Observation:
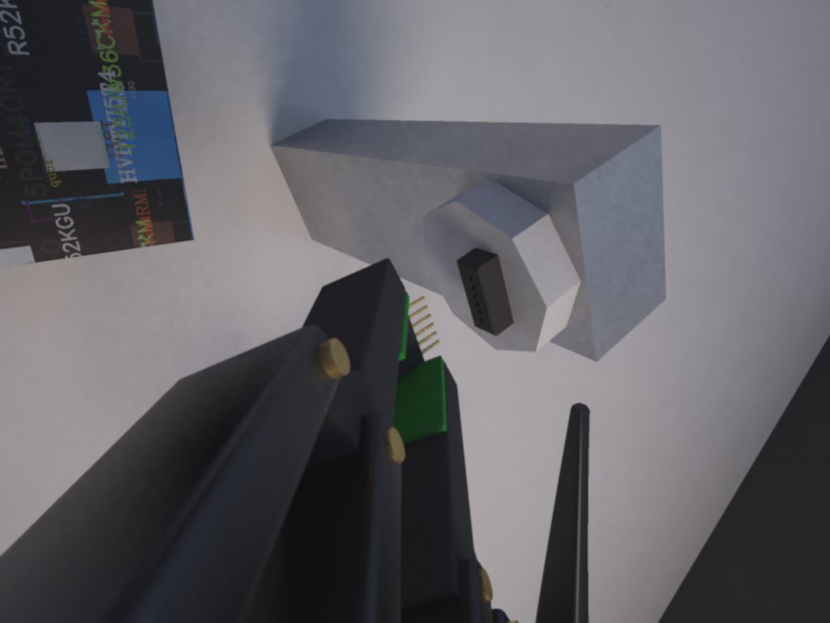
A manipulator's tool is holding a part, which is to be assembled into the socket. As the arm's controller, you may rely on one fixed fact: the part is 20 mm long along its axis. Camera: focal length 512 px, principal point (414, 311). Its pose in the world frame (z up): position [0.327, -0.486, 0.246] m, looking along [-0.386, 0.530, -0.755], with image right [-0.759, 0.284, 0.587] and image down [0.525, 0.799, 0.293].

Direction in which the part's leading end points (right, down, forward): [0.74, -0.45, 0.49]
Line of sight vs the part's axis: 59 degrees

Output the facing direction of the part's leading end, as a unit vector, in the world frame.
[-0.99, 0.11, -0.07]

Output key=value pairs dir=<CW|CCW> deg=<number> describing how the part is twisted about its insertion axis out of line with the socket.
dir=CCW deg=10

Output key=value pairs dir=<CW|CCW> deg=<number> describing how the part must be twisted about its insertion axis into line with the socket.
dir=CW deg=10

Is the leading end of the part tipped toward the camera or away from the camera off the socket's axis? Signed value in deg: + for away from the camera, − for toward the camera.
7
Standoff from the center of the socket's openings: 10.6 mm
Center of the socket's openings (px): (475, 299)
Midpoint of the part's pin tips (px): (431, 319)

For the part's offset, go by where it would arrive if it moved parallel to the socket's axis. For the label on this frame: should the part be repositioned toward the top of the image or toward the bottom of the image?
Bottom

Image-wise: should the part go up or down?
Down

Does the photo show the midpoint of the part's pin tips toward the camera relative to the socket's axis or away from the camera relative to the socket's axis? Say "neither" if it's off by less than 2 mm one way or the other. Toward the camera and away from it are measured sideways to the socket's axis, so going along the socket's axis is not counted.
Away

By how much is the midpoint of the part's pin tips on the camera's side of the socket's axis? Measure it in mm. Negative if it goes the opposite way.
-5.8
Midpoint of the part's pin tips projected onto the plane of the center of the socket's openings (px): (461, 298)

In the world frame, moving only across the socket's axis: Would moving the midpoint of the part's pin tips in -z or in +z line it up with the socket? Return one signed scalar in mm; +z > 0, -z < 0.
6.1
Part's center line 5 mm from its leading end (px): (417, 328)

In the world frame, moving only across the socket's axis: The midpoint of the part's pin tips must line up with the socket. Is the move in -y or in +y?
-y
